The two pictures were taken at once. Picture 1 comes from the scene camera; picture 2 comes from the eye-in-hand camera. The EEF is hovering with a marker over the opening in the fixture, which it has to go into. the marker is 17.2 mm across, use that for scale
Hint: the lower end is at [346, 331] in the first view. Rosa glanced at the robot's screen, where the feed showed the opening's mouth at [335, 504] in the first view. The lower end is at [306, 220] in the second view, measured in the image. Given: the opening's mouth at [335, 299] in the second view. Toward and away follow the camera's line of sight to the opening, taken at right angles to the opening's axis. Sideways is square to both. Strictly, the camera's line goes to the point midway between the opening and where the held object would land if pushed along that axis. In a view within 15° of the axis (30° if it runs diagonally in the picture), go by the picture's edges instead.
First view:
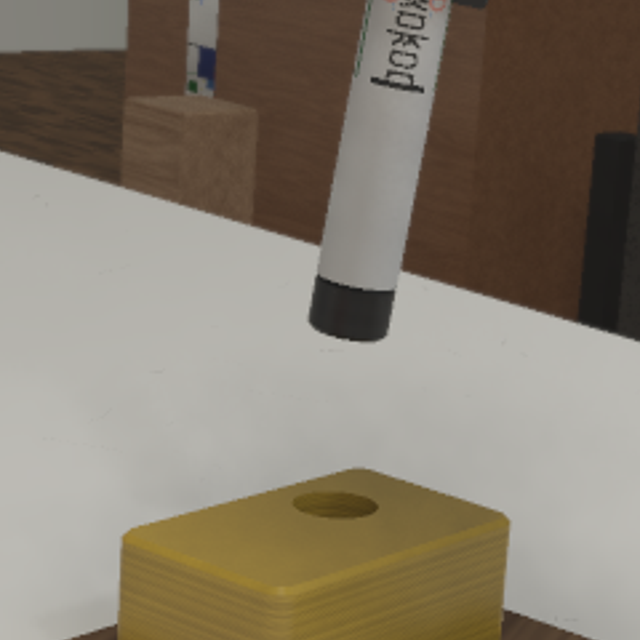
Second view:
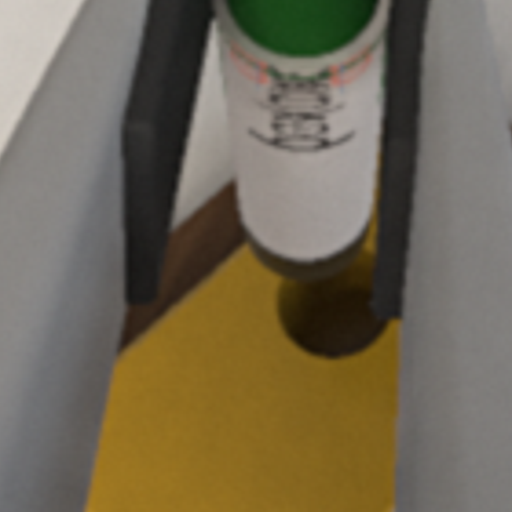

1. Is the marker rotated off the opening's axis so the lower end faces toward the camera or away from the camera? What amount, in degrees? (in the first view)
1° toward
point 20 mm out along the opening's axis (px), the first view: [341, 417]
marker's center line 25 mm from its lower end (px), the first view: [368, 219]
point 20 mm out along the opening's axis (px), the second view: [321, 266]
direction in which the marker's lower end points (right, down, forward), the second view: [-0.08, 0.42, 0.90]
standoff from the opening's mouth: 38.8 mm
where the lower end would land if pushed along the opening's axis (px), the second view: [336, 291]
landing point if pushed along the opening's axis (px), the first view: [335, 503]
